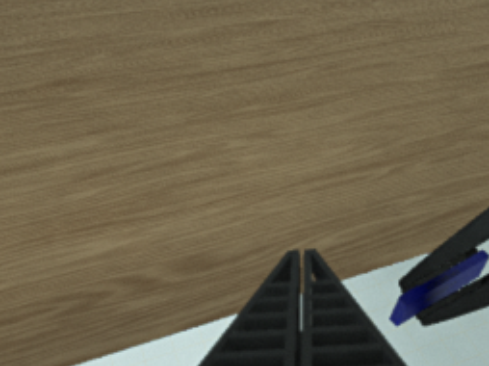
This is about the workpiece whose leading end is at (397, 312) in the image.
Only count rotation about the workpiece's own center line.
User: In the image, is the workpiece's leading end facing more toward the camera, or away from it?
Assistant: toward
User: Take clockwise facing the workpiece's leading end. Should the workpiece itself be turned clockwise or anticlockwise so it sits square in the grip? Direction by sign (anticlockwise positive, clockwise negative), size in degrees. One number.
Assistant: -24
